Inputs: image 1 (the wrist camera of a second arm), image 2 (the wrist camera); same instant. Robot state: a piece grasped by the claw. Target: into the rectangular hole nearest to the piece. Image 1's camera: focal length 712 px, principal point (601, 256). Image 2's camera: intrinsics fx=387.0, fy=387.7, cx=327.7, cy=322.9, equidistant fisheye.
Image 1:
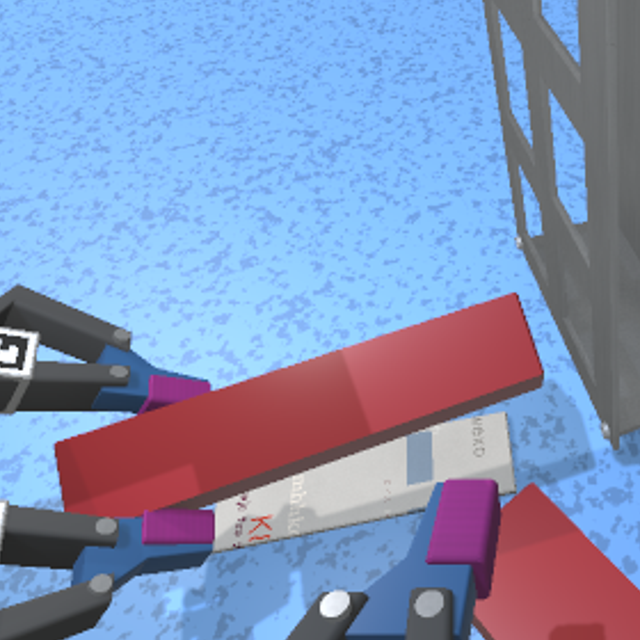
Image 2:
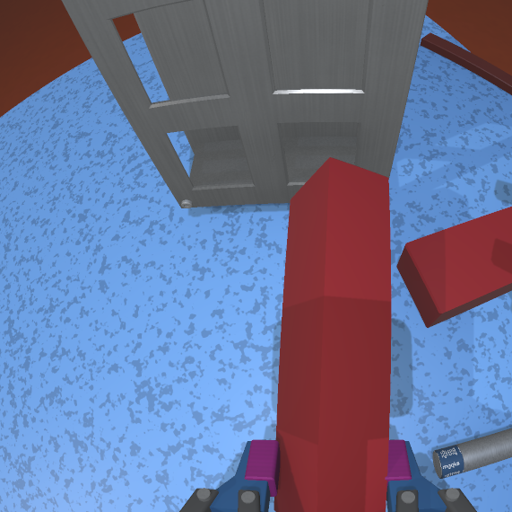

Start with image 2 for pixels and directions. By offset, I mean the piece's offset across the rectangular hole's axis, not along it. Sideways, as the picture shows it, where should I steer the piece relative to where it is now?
Further left
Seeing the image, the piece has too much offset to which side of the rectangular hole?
The right
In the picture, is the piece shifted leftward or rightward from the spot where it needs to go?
It's shifted rightward.
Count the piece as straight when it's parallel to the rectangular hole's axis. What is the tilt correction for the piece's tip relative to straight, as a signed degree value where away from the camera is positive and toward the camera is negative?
+4°
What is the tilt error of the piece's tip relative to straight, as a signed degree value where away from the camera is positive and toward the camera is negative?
-4°
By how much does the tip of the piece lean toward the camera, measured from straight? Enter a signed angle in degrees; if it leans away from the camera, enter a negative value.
4°
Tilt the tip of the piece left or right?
Left
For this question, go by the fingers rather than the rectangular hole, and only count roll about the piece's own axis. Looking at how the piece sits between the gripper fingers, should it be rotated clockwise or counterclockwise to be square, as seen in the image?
Counterclockwise
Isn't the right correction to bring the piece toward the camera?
No
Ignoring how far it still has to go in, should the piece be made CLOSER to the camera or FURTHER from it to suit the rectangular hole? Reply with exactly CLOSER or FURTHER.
FURTHER
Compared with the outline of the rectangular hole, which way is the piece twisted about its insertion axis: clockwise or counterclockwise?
It's twisted clockwise.
